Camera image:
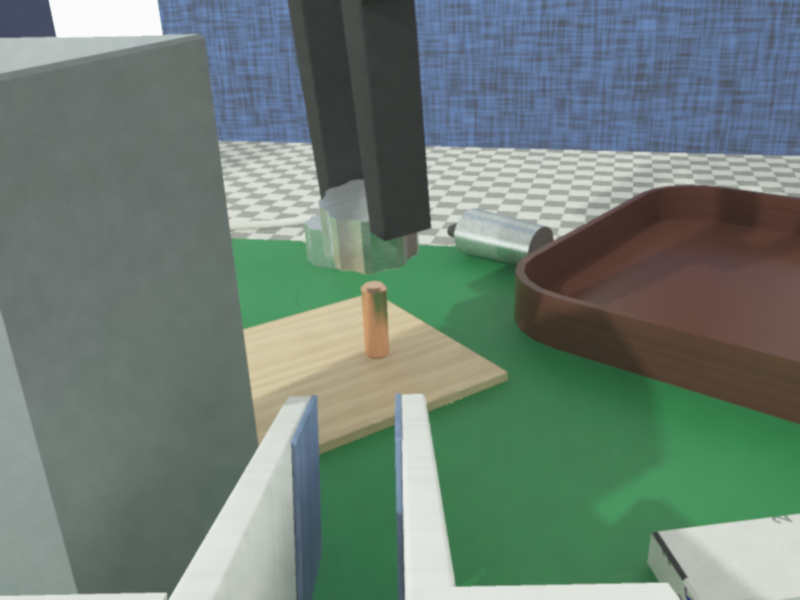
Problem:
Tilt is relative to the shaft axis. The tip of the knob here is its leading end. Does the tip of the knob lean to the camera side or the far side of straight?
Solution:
It leans to the far side, by 9°.
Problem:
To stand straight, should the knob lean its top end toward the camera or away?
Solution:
away
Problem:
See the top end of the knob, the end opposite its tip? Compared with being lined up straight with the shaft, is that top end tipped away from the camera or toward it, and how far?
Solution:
Toward the camera, 9 degrees.
